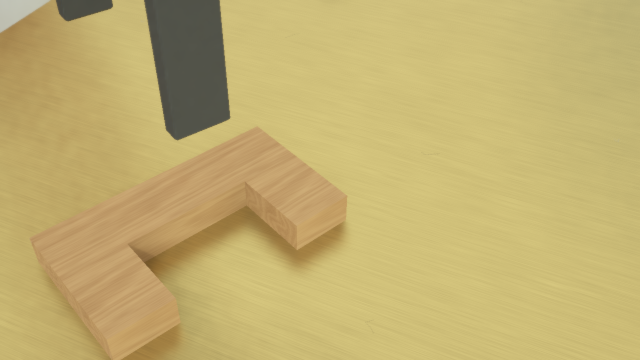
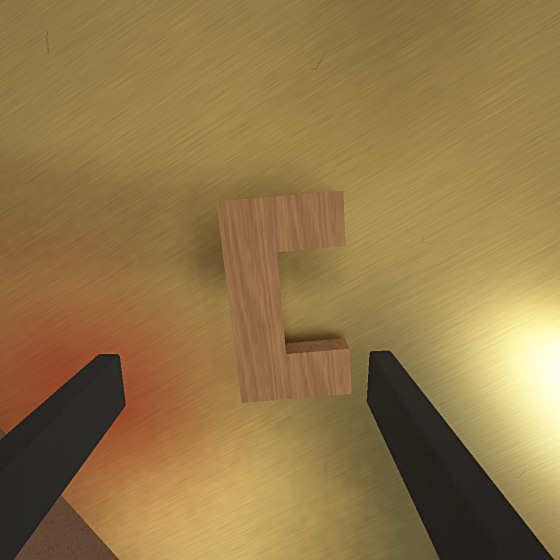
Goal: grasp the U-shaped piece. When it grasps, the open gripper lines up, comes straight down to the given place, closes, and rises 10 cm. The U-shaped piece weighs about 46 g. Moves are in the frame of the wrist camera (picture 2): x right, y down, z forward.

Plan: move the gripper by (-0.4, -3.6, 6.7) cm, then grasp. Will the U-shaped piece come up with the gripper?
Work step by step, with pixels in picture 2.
Open fingertips: (175, 276) and (328, 275)
Their height above the table: 0.8 cm
Way in: clear.
The fingers overlap it by 0.6 cm from their tips.
Width at the pads: 2.8 cm
Once gripped, the pads press on it head-on.
Weight: about 46 g
Center of mass: (278, 301), 2.0 cm horizontally from the middle of where it's gripped
The pads can hold that.
Answer: Yes
